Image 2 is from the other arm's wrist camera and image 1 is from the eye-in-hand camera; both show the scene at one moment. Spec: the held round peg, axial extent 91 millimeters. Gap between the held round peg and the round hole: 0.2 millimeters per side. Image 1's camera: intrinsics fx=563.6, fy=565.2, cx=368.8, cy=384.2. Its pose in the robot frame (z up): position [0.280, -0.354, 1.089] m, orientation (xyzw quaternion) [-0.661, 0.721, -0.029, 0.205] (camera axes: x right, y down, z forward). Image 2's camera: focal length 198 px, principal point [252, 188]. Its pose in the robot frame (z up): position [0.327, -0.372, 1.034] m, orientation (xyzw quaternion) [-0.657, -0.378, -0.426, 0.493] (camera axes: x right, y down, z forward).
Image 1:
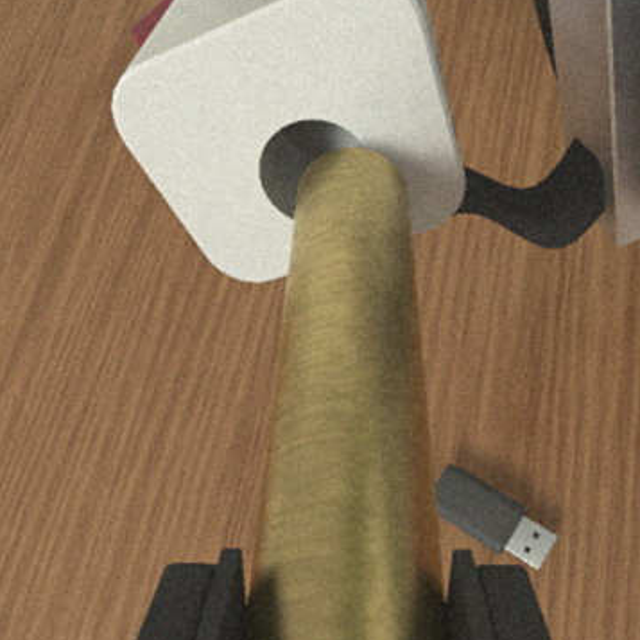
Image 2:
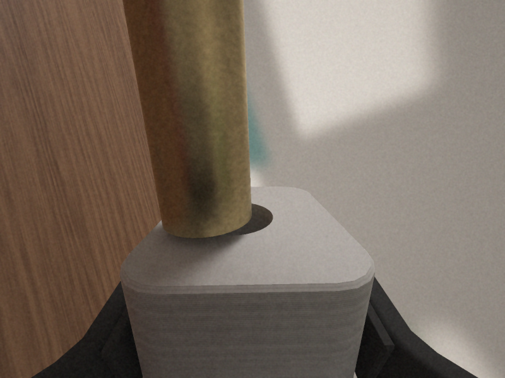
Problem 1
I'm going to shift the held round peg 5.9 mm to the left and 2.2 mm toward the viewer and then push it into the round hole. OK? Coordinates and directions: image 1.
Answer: Yes. It's already straight, so go ahead.
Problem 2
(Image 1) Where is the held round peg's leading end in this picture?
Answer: [353, 200]
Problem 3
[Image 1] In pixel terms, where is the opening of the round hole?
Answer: [316, 176]
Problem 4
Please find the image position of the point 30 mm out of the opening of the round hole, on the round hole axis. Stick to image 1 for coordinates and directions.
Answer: [302, 307]
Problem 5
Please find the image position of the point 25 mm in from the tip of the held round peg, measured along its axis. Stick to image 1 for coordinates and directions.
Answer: [351, 313]
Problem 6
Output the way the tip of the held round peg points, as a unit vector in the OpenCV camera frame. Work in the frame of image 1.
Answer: [-0.01, -0.78, 0.62]
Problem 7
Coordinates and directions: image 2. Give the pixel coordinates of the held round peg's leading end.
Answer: [209, 215]
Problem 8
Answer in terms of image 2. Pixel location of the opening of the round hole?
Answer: [233, 215]
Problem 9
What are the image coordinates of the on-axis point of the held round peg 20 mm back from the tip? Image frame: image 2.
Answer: [198, 109]
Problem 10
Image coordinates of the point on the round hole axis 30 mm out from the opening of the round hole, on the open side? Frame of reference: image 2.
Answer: [229, 64]
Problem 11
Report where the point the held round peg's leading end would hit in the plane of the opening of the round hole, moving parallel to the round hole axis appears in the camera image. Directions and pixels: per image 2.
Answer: [209, 224]
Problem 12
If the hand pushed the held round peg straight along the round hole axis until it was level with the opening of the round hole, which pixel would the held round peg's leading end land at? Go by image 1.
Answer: [353, 193]
